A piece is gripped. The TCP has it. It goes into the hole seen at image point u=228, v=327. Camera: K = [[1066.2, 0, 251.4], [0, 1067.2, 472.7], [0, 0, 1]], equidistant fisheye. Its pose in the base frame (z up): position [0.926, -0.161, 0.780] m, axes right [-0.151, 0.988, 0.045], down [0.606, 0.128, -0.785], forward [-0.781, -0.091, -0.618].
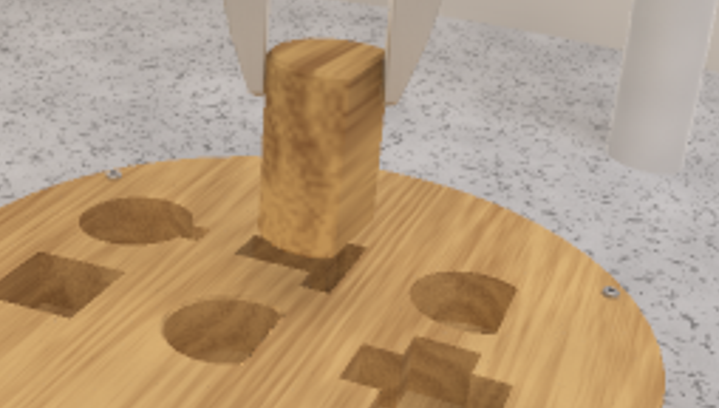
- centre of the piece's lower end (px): (320, 232)
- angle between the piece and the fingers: 0°
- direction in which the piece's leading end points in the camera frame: [-0.04, 0.78, 0.62]
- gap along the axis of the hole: 21.1 mm
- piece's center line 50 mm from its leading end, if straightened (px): (334, 64)
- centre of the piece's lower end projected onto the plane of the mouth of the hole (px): (315, 296)
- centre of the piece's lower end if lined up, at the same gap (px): (231, 259)

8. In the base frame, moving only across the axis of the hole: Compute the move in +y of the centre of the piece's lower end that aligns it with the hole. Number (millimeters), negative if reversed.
-21.9

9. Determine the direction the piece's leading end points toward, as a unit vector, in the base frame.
[0.00, 0.00, -1.00]

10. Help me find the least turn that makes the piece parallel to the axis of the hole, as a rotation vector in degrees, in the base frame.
[0, 0, 0]

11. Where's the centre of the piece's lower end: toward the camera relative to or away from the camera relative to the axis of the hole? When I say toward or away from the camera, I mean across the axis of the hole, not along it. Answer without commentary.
away

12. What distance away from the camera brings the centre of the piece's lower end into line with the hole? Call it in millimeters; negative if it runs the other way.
-21.1

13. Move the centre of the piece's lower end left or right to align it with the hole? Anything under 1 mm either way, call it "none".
left

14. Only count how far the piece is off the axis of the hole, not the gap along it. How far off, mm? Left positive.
-24.2 mm

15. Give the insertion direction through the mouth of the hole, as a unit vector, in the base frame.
[0.00, 0.00, -1.00]

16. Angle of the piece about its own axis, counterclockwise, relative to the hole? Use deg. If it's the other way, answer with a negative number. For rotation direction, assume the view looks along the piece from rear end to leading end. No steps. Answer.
-3
